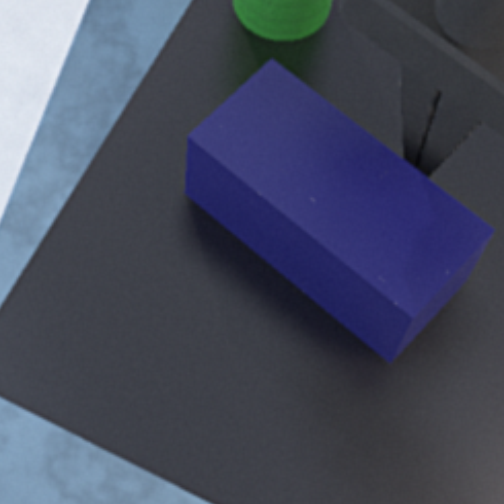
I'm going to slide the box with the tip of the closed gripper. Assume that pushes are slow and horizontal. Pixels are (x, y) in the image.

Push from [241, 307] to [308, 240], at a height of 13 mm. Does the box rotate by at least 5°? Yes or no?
No
